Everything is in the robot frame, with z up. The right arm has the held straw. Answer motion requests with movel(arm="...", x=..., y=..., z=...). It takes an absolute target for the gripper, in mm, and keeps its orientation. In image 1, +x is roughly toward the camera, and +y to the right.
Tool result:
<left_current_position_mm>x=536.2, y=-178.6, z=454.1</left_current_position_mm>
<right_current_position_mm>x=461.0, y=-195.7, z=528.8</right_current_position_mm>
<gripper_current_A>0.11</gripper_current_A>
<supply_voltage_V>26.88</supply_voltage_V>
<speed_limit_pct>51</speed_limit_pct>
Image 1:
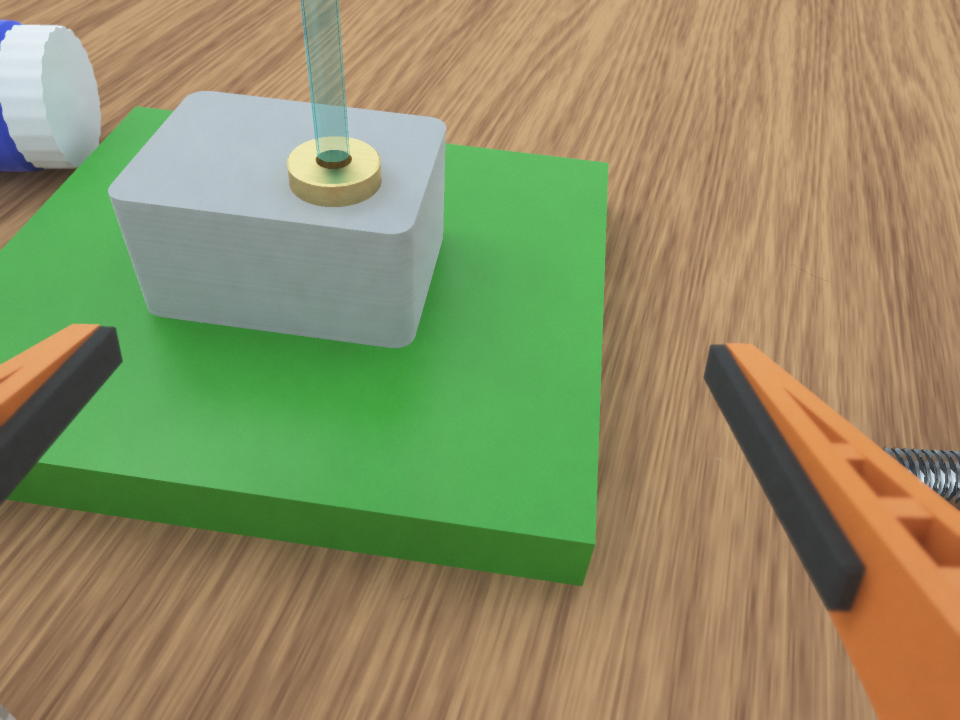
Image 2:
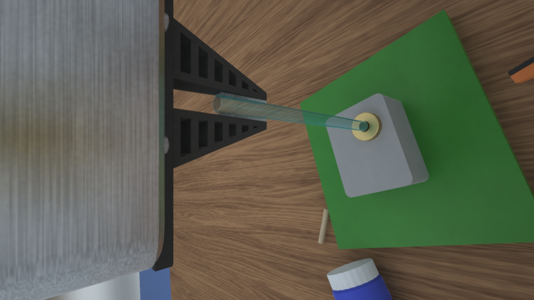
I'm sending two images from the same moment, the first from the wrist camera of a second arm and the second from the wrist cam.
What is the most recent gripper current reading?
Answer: 0.11 A
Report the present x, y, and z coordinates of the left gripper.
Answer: x=536.2, y=-178.6, z=454.1
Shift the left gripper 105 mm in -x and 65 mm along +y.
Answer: movel(arm="left", x=431.2, y=-113.6, z=454.1)
